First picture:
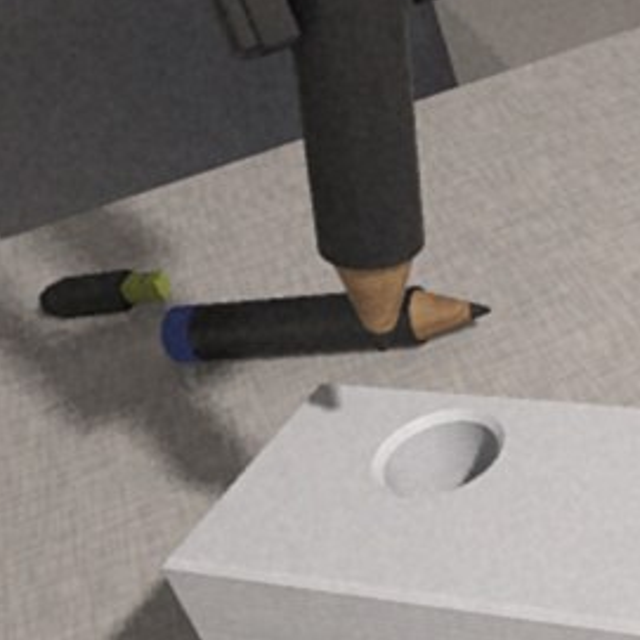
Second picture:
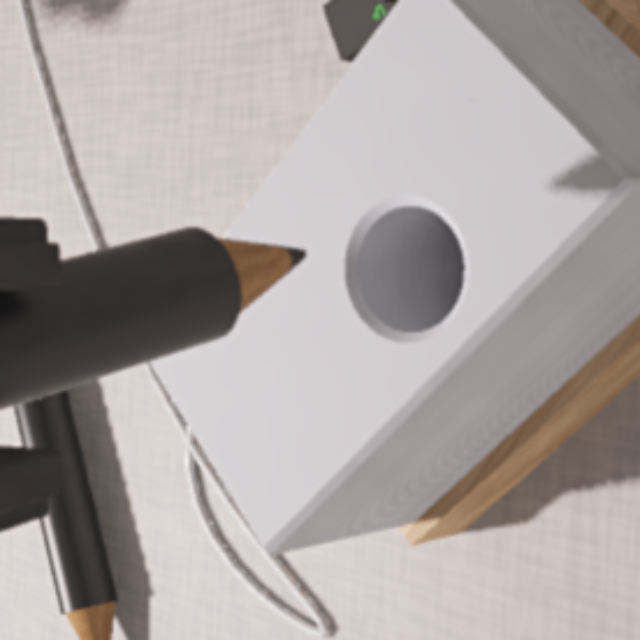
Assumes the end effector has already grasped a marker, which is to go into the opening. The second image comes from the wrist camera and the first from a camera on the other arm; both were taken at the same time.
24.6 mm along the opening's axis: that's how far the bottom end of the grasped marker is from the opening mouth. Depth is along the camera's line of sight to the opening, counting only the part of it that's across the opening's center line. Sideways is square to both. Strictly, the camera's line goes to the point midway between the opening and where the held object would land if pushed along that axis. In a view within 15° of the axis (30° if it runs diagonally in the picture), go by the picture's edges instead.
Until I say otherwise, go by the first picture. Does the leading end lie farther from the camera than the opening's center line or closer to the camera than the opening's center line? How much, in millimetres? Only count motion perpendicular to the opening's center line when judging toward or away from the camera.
0.4 mm closer

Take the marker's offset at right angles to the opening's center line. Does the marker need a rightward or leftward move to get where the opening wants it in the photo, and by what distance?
Rightward, 2.7 mm

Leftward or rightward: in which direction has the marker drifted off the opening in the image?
Leftward

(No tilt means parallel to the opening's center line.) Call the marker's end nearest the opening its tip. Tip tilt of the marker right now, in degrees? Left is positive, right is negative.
+12°

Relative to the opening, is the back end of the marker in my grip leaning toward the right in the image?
Yes
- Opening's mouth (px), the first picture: [438, 451]
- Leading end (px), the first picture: [383, 349]
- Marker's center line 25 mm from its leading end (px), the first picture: [369, 221]
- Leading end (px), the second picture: [303, 253]
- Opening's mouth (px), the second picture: [403, 269]
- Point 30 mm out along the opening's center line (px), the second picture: [280, 272]
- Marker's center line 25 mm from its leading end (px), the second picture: [179, 289]
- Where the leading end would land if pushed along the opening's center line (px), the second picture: [402, 252]
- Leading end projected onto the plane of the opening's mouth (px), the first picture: [424, 458]
